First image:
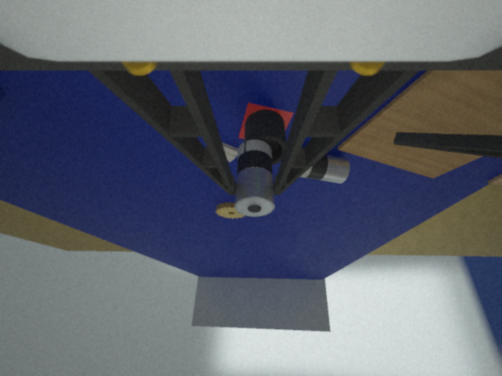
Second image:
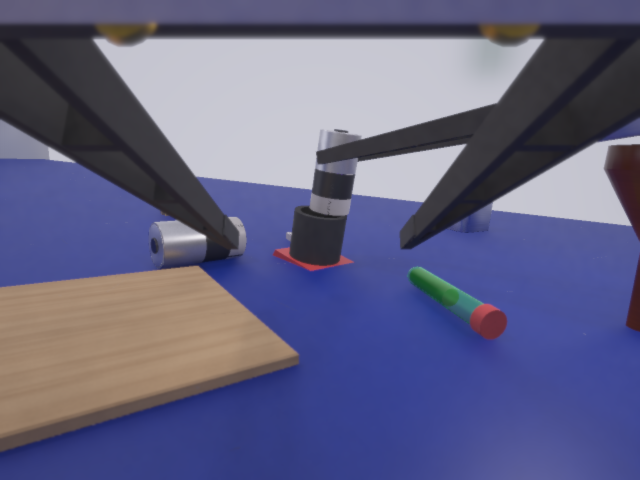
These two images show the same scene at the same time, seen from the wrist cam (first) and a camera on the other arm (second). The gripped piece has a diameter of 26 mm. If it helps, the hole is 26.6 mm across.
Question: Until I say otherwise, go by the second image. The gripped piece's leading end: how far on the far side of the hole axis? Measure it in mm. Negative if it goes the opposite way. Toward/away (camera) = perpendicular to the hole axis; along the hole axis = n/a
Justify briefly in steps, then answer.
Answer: The second image: tip at [329, 210], hole at [321, 212]
The first image: tip at [254, 151], hole at [265, 152]
Let g be the gap along the axis, d the offset away from the second image's camera, and s the offset to the right in the second image
s ≈ 5.1 mm
In the second image it looks 1.8 mm out along the axis: 0.97 g + 0.23 d = 1.8
In the first image it looks -8.5 mm across the axis (right is positive): -0.88 d - 0.48 s = -8.5
Solving: g = 0.2 mm, d = 6.9 mm
Answer: 6.9
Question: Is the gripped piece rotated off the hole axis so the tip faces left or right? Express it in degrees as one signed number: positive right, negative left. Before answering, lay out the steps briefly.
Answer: Tip at [329, 210]
50 mm back along its center line: [341, 132]
If it were straight, that would be at [341, 132]
The difference has a component of 0.0 px left
At about 1.63 px/mm, that's 0.0 / 1.63 = 0.0 mm
Its back end leans asin(0.0 / 50) = 0° that way
Answer: 0
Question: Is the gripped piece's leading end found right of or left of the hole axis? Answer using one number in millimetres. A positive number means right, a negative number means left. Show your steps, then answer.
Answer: Tip at [329, 210], hole at [321, 212]
Gap along the axis ≈ 0.2 mm
Pushed straight in, it lands at [329, 210]
Its miss has a component of 7.8 px right
Scale that way ≈ 1.55 px/mm
Offset = 7.8 / 1.55 = 5.0 mm
Answer: 5.0
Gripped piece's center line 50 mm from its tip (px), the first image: [254, 208]
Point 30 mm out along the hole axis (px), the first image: [266, 183]
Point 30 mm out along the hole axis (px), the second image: [327, 164]
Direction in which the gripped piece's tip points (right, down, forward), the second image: [-0.14, 0.94, 0.30]
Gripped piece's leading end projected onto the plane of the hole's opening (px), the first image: [254, 151]
